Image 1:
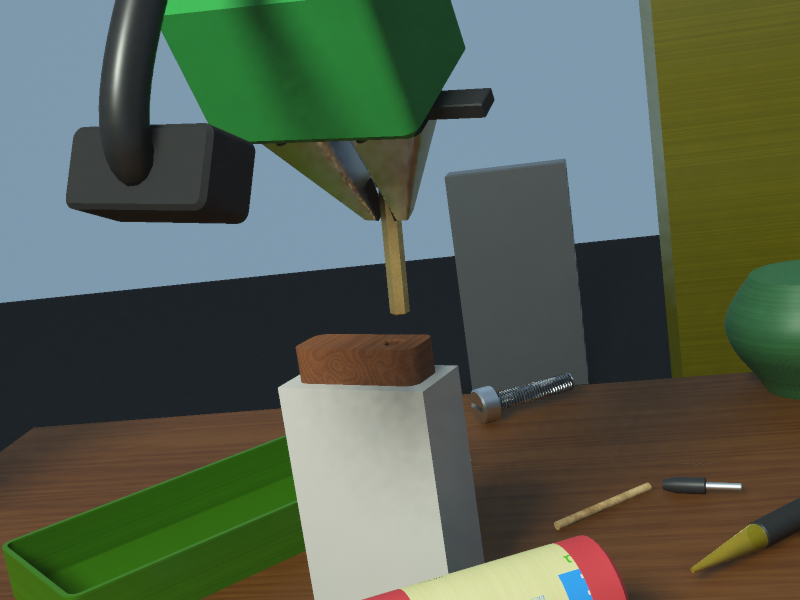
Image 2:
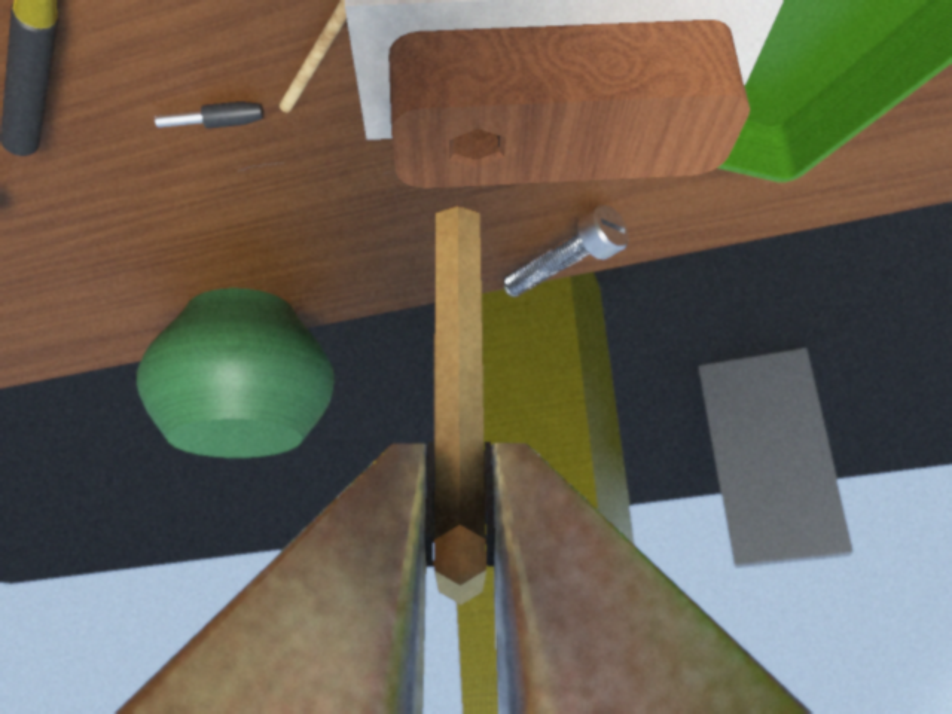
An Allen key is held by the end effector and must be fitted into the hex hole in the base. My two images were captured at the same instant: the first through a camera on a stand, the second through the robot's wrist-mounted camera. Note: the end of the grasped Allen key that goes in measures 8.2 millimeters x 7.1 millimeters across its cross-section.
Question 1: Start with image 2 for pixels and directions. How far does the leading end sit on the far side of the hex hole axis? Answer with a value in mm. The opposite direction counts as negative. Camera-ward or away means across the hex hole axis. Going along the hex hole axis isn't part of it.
+1.9
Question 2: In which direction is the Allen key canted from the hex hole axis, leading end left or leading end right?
right
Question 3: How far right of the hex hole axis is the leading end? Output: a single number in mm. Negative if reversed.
-4.0
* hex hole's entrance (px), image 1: (393, 341)
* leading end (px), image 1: (400, 313)
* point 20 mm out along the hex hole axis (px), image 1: (386, 295)
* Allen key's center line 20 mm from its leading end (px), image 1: (395, 265)
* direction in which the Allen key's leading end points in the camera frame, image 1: [0.09, 0.96, 0.25]
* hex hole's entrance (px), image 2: (477, 148)
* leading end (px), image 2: (457, 217)
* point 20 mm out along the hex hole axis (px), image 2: (485, 253)
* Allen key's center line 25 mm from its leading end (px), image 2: (458, 358)
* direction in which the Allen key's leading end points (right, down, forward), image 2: [-0.01, -0.93, 0.38]
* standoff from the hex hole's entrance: 11.9 mm
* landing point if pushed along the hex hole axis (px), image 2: (453, 157)
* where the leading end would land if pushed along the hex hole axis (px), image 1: (404, 340)
